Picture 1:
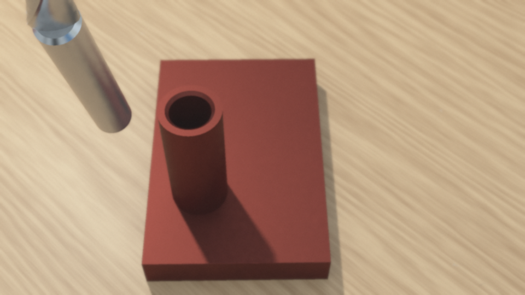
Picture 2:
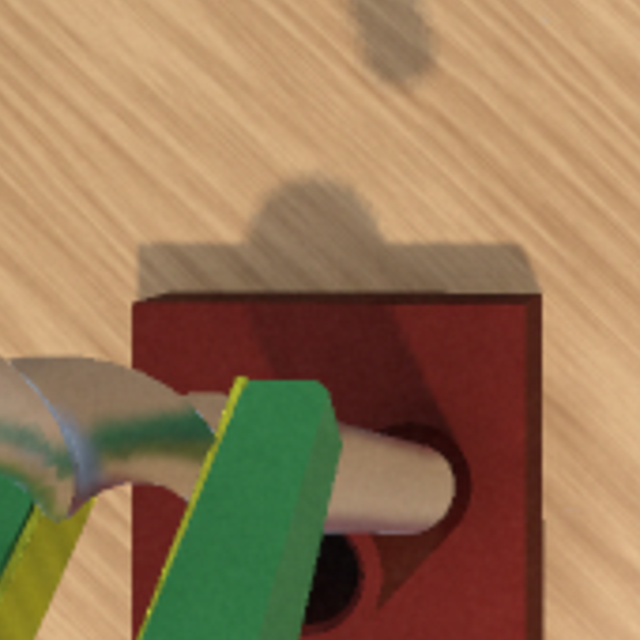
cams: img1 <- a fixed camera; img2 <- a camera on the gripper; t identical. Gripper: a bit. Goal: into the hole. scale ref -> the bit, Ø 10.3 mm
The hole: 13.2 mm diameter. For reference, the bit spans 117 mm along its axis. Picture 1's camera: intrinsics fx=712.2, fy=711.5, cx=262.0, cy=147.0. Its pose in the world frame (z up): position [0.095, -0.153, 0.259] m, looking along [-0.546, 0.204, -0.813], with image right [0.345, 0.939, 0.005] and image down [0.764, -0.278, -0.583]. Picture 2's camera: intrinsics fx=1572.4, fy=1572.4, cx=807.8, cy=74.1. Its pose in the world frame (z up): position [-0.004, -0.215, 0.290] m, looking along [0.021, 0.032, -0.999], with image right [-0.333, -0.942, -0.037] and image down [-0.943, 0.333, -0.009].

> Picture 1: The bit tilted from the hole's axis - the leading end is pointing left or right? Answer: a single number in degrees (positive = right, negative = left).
+6
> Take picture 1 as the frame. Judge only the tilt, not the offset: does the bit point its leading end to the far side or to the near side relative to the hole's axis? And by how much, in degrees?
15 degrees to the far side
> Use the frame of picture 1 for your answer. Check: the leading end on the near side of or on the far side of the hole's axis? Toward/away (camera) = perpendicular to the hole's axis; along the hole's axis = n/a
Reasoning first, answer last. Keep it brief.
Picture 1: leading end at [113, 117], hole at [189, 109]
Picture 2: leading end at [412, 489], hole at [305, 575]
Let g be the gap along the axis, d the offset away from picture 1's camera, and s the offset to the right in picture 1
s ≈ -21.6 mm
In picture 1 it looks 0.5 mm out along the axis: 0.63 g + 0.78 d + 0.06 s = 0.5
In picture 2 it looks 0.6 mm across the axis (down is positive): 0.88 d - 0.47 s = 0.6
Solving: g = 16.3 mm, d = -10.9 mm
Final answer: near side
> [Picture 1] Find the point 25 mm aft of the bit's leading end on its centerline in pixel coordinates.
[90, 78]
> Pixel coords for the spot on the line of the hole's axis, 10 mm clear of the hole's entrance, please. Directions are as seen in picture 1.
[187, 88]
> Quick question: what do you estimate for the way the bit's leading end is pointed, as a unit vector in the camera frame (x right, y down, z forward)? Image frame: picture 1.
[0.03, 0.33, 0.94]
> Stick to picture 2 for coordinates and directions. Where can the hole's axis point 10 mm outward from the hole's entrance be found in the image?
[276, 601]
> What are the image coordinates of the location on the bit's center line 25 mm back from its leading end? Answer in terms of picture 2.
[353, 480]
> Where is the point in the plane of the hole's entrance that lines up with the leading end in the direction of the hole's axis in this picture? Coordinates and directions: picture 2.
[449, 456]
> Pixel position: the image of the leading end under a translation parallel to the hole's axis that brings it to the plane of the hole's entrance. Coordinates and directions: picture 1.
[123, 151]
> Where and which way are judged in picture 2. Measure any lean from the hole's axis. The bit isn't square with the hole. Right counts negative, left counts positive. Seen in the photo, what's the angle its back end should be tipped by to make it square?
2°
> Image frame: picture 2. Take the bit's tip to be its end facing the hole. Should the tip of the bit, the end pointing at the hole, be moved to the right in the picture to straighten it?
Yes
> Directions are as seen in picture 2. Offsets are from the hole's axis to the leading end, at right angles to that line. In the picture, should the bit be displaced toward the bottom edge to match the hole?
Yes
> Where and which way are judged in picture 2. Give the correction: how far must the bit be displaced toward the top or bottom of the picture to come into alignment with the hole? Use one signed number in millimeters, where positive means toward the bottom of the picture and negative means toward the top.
+15.4 mm
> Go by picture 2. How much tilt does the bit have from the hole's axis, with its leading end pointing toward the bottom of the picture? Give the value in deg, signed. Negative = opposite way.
+16
